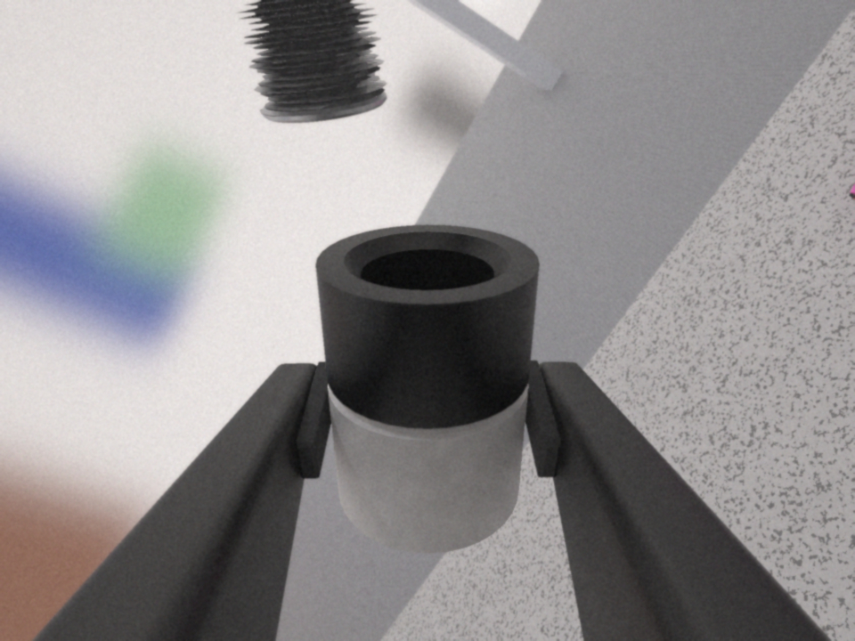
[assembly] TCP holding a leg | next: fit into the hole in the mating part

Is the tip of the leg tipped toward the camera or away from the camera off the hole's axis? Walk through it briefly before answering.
If it were straight, the leg would be seen about 84° from end-on
It's seen about 80° from end-on
Its tail end leans 84 - 80 = 4° toward the camera, so its tip points away from the camera
Answer: away
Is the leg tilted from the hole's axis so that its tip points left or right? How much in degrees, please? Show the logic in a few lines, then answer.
Tip at (326,108)
10 mm back along its center line: (309,17)
If it were straight, that would be at (318,16)
The difference has a component of 8.8 px left
At about 8.84 px/mm, that's 8.8 / 8.84 = 1.0 mm
Its tail end leans asin(1.0 / 10) = 6° that way, so its tip points right
Answer: right, 6 degrees
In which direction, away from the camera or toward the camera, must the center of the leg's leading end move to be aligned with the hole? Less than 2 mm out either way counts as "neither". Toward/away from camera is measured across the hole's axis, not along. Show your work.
Tip at (326,108), hole at (427,257)
Gap along the axis ≈ 16.2 mm
Pushed straight in, it lands at (336,235)
Its miss has a component of 25.1 px away from the camera
Scale that way ≈ 2.54 px/mm
Offset = 25.1 / 2.54 = 9.9 mm
Answer: toward
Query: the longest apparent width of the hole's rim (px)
136 px
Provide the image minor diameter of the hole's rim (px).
47 px
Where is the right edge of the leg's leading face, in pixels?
(384,101)
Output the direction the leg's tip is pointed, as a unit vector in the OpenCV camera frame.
[0.10, 0.85, 0.52]
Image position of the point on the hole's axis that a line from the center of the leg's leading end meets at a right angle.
(426,116)
